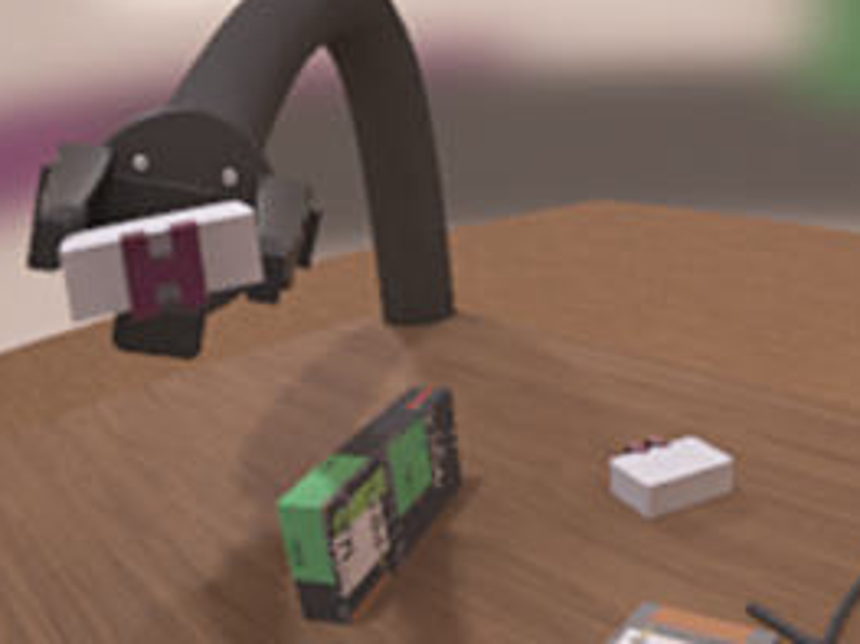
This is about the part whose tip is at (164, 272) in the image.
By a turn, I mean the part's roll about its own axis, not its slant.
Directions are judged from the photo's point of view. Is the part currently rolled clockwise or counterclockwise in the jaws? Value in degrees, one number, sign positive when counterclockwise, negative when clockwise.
+19

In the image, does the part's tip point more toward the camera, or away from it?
Toward

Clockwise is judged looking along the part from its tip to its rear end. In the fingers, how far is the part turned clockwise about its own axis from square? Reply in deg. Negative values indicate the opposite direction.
-19

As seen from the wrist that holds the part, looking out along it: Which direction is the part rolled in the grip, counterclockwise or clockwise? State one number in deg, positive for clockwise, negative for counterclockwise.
+19

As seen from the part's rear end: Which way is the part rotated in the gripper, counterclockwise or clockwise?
Clockwise
